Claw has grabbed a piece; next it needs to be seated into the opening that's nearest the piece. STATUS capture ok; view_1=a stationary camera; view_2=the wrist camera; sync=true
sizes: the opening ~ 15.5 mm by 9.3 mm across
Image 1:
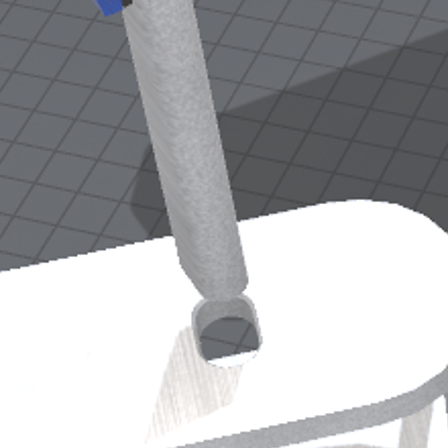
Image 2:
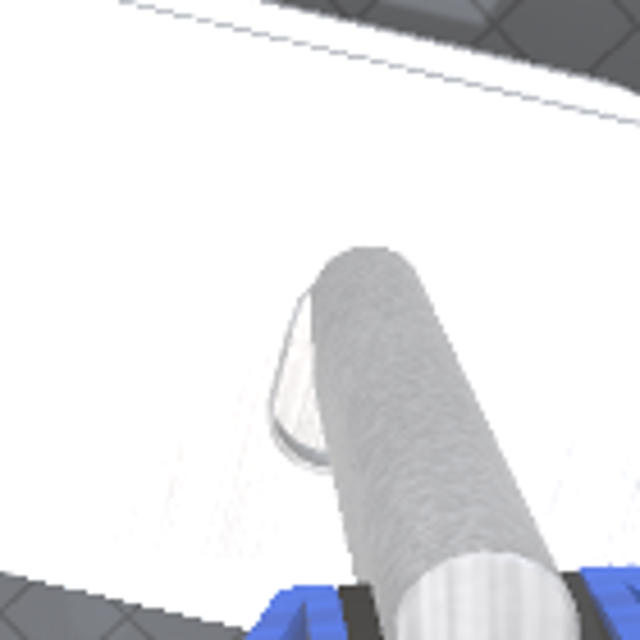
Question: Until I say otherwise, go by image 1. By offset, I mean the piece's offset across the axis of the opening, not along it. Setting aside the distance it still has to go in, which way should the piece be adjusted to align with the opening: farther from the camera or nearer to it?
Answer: Nearer
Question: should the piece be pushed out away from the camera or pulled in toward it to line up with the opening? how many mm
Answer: pulled in toward the camera, 4.5 mm
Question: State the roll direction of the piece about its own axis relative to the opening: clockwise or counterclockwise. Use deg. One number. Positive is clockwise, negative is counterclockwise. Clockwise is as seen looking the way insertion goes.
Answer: -18
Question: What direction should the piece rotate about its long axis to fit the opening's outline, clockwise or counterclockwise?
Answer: clockwise
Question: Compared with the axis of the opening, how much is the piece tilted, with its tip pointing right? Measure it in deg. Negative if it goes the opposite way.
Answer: 0
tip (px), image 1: x=213, y=271
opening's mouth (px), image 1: x=226, y=328
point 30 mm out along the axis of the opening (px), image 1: x=198, y=195
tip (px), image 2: x=368, y=342
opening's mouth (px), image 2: x=345, y=373
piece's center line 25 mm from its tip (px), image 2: x=397, y=432
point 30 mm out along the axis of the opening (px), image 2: x=374, y=483
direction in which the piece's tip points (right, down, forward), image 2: [0.06, -0.33, 0.94]
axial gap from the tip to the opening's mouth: 8.6 mm
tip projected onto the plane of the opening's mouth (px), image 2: x=360, y=316
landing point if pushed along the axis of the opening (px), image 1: x=221, y=308
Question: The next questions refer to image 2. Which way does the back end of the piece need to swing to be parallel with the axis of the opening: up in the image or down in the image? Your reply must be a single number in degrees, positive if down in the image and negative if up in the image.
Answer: 0
